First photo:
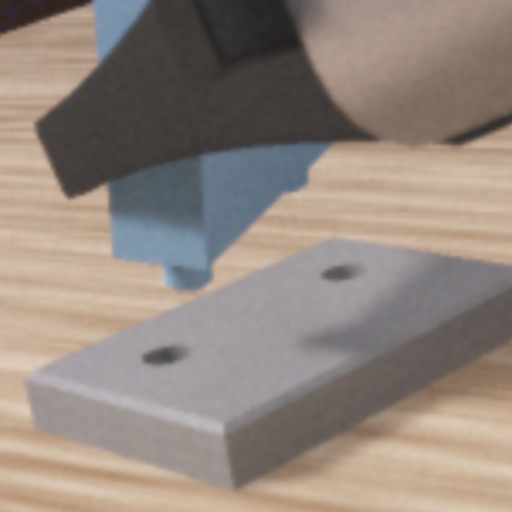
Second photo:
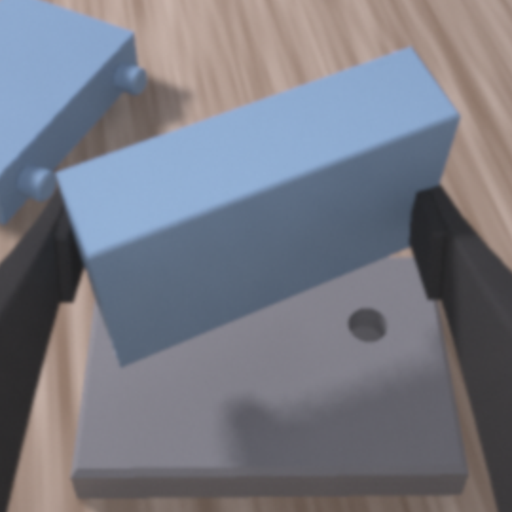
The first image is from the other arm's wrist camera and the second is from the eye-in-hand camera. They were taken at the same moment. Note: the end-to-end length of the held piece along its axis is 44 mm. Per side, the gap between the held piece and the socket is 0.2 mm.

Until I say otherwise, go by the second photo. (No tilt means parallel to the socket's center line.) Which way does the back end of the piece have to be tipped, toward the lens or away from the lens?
Away from the lens
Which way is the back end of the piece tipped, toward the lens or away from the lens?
Toward the lens
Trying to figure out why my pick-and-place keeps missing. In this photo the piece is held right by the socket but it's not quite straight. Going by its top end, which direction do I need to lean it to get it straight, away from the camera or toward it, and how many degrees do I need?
Away from the camera, 9°
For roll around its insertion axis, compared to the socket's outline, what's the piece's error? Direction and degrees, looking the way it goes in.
Counterclockwise 24°
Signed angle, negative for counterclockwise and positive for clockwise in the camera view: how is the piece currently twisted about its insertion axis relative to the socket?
-24°
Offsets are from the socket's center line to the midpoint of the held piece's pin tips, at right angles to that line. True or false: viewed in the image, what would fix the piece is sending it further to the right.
True
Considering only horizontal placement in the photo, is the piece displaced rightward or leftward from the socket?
It's displaced leftward.
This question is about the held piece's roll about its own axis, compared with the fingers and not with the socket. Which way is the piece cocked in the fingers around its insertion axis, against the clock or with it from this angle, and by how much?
Against the clock, 24°
